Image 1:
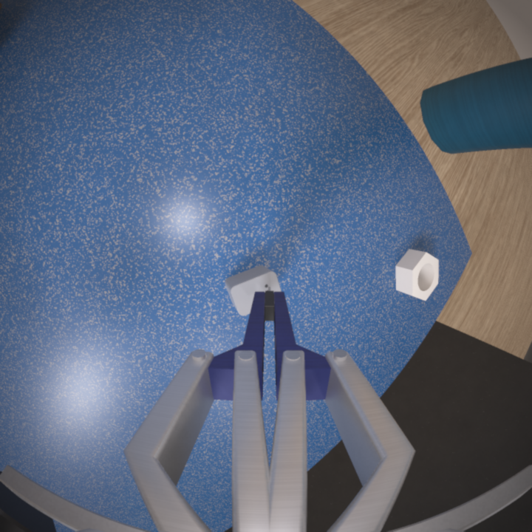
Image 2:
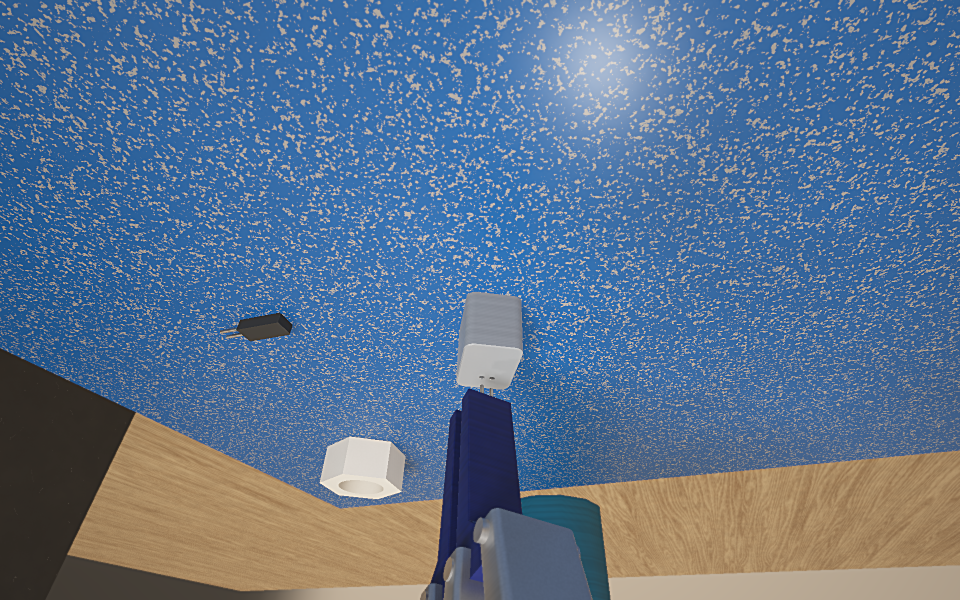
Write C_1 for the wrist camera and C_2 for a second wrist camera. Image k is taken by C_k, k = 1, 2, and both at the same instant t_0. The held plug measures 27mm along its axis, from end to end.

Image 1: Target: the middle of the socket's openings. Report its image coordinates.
(267, 288)

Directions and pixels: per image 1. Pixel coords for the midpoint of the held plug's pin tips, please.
(269, 290)

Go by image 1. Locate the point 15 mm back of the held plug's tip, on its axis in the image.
(269, 302)

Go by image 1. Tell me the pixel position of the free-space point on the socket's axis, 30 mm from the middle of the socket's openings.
(287, 305)

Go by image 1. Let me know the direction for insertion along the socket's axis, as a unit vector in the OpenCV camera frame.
[-0.32, -0.19, 0.93]

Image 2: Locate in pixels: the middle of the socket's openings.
(486, 378)

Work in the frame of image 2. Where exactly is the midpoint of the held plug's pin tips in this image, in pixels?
(486, 387)

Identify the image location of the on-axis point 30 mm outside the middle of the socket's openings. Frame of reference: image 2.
(485, 464)

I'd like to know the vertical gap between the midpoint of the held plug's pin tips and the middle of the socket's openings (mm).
3.7

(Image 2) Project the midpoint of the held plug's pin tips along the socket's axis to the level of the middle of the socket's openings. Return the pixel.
(486, 378)

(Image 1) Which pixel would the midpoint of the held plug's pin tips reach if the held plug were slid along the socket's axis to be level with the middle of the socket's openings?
(267, 288)

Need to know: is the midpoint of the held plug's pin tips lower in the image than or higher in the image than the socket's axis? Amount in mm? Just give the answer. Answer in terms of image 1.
0.1 mm lower

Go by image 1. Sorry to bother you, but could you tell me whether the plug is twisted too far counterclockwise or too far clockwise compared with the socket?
Clockwise

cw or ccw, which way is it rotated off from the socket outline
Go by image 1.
cw

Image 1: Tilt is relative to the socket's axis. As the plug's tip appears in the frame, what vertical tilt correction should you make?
Tip tilted down

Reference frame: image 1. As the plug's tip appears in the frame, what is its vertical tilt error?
Tip tilted up

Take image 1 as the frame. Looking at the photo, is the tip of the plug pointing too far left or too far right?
It's pointing too far right.

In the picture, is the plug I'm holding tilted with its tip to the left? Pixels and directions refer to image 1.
No

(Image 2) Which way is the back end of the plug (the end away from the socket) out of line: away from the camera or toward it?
Toward it
